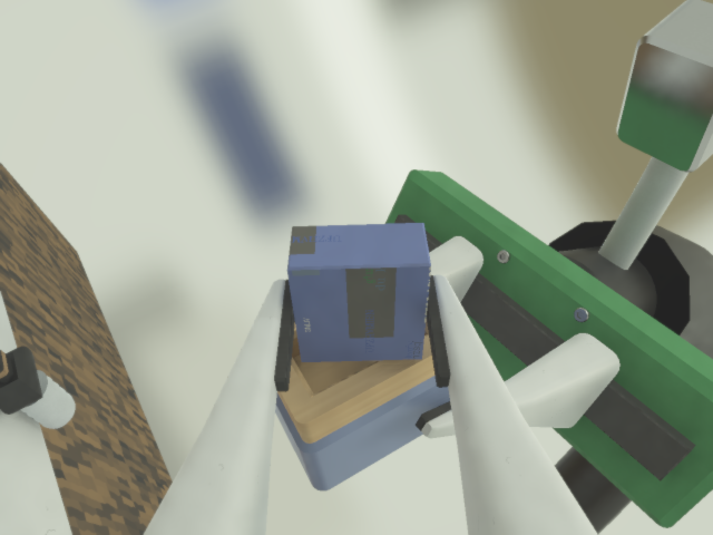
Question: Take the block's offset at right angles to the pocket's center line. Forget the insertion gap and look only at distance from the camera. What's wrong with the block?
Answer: Too close to the camera.

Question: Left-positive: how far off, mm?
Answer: -1.3 mm

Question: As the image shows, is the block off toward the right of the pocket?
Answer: Yes

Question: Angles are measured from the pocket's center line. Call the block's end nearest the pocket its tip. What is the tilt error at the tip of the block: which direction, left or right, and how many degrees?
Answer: Left, 4°

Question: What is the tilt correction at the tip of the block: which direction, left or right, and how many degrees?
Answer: Right, 4°

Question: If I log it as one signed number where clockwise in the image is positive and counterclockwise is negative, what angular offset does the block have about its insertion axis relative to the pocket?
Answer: 28°
